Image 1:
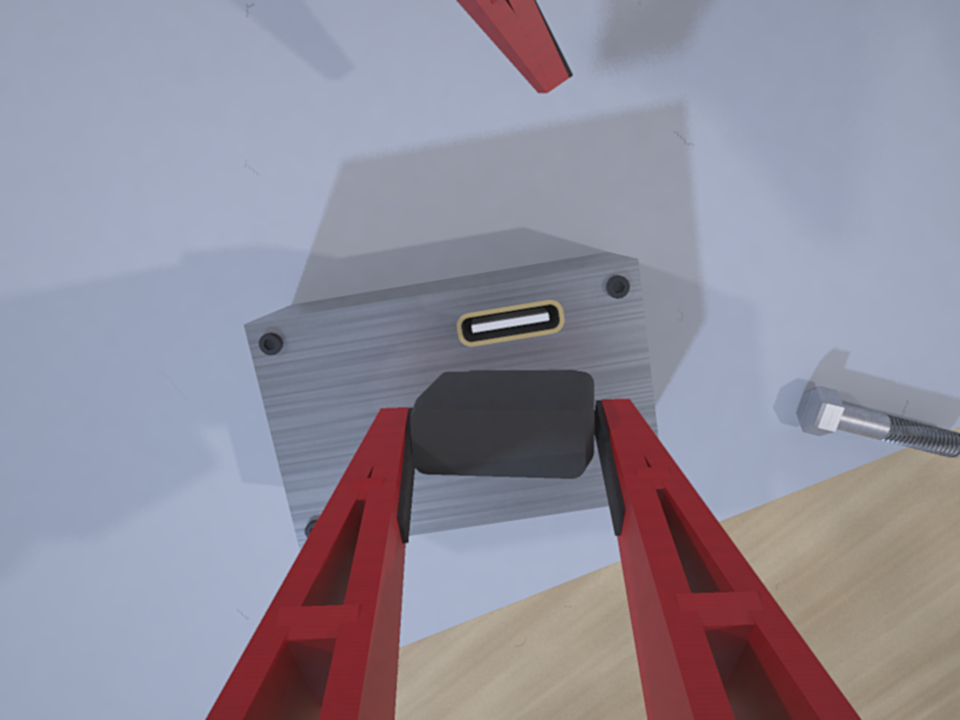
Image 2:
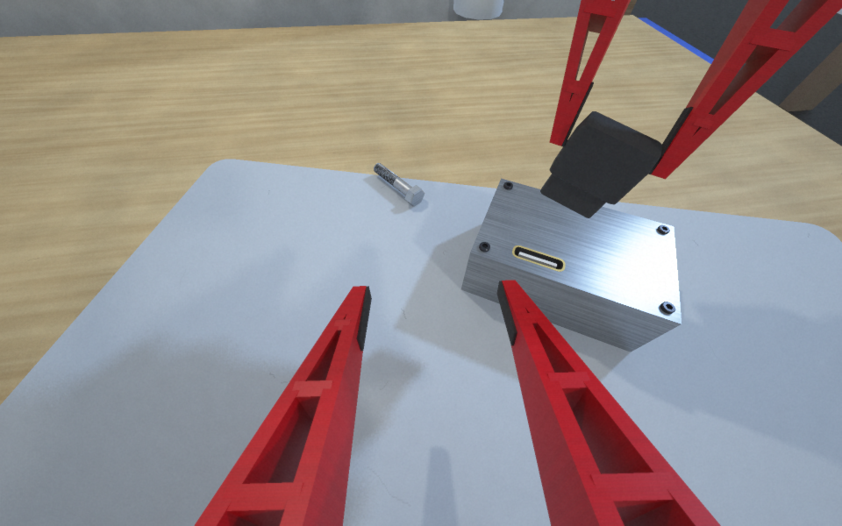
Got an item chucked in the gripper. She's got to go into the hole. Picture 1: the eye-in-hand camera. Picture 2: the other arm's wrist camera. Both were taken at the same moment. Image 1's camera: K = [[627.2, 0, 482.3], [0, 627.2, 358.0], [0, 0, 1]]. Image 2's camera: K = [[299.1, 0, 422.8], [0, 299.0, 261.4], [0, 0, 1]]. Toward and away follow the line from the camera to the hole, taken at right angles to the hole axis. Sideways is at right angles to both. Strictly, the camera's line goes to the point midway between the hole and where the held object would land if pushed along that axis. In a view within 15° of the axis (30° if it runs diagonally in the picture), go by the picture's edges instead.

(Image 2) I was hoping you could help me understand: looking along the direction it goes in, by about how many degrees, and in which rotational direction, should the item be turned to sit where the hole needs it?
7.0° counterclockwise
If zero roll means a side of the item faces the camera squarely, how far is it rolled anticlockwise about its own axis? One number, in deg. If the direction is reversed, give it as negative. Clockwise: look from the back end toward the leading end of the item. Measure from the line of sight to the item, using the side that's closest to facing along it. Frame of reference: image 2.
11.1
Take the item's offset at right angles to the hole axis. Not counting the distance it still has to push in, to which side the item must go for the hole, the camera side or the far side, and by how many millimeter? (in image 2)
To the camera side, 7 mm.
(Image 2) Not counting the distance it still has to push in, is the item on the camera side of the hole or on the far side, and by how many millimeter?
On the far side, 7 mm.
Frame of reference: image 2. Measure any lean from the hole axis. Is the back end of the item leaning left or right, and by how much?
Right, 9.5°
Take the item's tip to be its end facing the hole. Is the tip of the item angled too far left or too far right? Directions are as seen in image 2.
Too far left
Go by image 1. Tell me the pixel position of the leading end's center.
(522, 383)
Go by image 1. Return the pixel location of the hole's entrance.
(510, 323)
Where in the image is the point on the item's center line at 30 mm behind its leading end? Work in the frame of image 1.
(499, 437)
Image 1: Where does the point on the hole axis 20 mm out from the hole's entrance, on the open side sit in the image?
(513, 338)
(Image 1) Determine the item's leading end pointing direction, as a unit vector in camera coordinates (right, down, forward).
[0.17, -0.22, 0.96]
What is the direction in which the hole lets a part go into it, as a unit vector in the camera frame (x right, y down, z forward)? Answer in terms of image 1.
[0.01, -0.21, 0.98]
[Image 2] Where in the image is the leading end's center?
(565, 202)
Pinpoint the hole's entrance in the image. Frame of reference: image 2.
(538, 258)
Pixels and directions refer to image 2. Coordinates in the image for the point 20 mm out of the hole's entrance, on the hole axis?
(554, 230)
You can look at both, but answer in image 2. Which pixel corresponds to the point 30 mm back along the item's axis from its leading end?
(618, 140)
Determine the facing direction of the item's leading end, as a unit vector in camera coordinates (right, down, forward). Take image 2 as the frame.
[-0.16, 0.50, 0.85]
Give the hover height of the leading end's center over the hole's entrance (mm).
30 mm
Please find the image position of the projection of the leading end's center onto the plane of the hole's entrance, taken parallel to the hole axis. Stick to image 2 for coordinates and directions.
(540, 247)
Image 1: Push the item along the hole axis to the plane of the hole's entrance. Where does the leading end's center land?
(515, 351)
